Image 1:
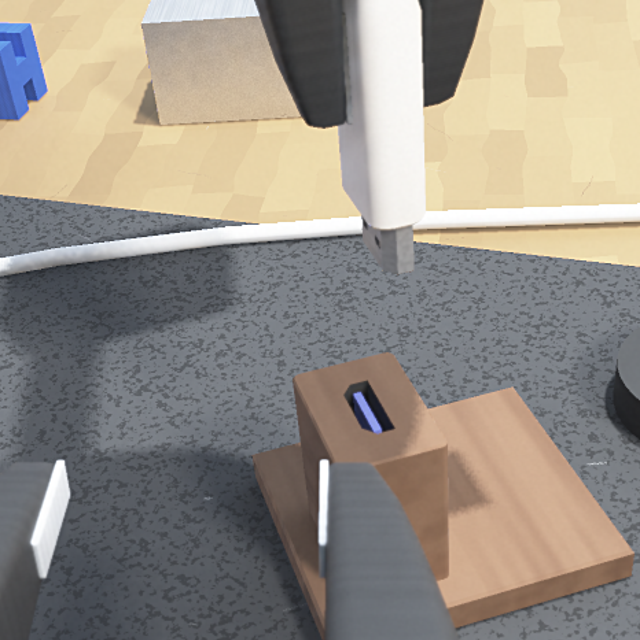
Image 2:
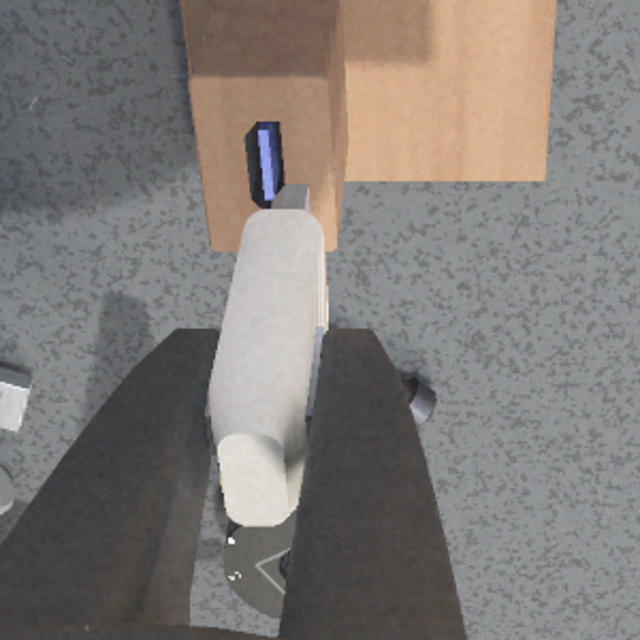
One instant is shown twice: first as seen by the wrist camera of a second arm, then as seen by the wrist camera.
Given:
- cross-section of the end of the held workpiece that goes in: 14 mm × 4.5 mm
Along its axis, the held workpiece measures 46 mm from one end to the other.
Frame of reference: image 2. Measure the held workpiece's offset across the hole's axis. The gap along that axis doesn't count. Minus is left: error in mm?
5 mm
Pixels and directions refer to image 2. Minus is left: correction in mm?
-5 mm
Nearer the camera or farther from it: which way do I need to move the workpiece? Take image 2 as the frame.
Farther from it.
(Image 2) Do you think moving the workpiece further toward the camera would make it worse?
Yes
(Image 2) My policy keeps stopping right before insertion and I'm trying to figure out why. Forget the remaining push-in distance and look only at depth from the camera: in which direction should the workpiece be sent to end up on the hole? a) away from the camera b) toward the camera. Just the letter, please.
a
